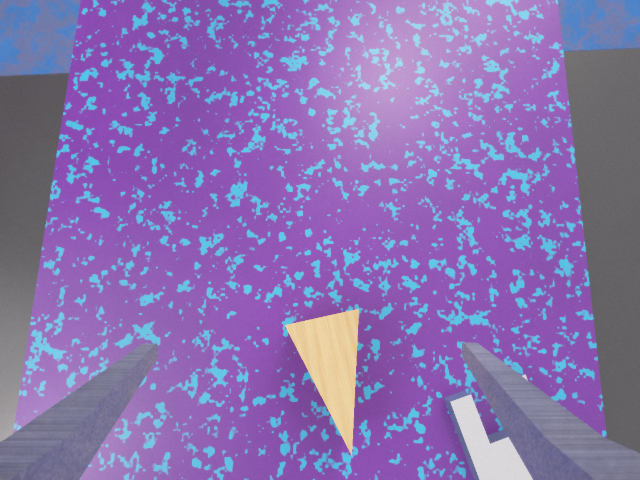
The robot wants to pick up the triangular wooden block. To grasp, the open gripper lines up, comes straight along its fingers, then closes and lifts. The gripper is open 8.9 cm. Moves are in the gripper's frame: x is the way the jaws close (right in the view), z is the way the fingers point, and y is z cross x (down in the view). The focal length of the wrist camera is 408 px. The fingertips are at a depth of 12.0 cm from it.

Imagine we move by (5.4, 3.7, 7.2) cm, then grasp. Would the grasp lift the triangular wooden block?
No
